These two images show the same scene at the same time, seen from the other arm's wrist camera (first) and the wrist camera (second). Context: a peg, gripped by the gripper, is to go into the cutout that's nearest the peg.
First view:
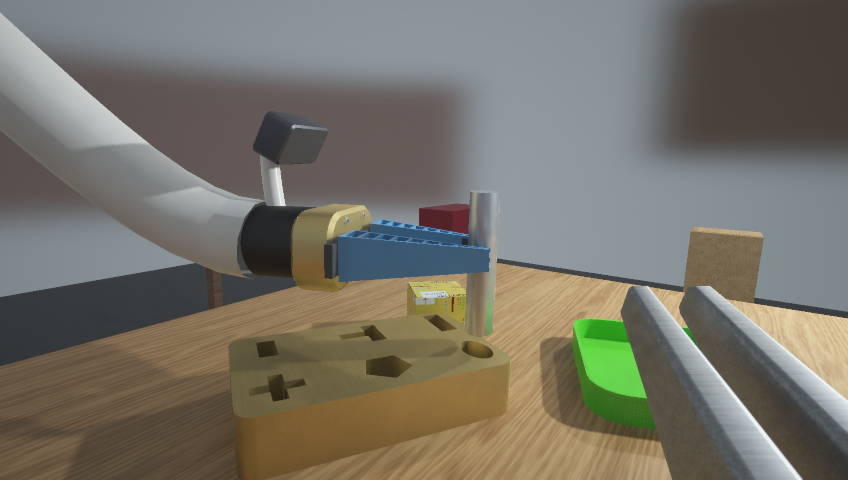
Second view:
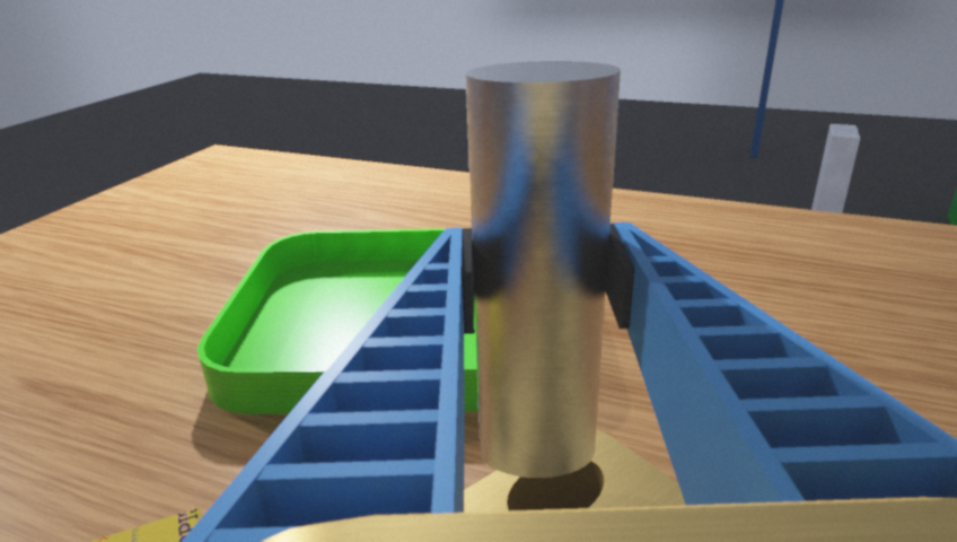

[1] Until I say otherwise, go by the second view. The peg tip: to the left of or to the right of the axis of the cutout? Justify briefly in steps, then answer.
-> Bottom at [537, 449], cutout at [556, 489]
Gap along the axis ≈ 13.7 mm
Pushed straight in, it lands at [536, 487]
Its miss has a component of 19.7 px left
Scale that way ≈ 3.64 px/mm
Offset = 19.7 / 3.64 = 5.4 mm
=> left
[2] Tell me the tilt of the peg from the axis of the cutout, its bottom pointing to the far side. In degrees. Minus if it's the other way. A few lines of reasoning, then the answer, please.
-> Bottom at [537, 449]
50 mm back along its center line: [539, 286]
If it were straight, that would be at [539, 286]
The difference has a component of 0.0 px to the far side
At about 2.09 px/mm, that's 0.0 / 2.09 = 0.0 mm
Its top leans asin(0.0 / 50) = 0° that way
=> 0
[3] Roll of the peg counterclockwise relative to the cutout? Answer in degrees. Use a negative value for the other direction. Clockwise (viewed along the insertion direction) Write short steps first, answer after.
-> Across its bottom, its midline runs from [480, 451] to [593, 447]
Matched to the cutout, that would run from [493, 476] to [577, 425]
So it's rolled about 37° clockwise
=> -37
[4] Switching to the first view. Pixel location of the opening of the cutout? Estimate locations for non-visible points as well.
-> [476, 349]
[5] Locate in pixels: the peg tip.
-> [478, 328]
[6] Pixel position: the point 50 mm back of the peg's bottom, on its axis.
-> [482, 261]
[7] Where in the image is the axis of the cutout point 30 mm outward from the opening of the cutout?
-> [477, 309]
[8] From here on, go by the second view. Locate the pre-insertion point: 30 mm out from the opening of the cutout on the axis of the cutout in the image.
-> [559, 402]
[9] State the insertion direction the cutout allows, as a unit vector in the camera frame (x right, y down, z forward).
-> [0.03, 0.88, 0.47]
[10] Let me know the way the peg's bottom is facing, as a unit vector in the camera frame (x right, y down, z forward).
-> [0.03, 0.88, 0.47]
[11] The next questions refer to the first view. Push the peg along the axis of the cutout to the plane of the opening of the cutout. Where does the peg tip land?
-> [478, 346]
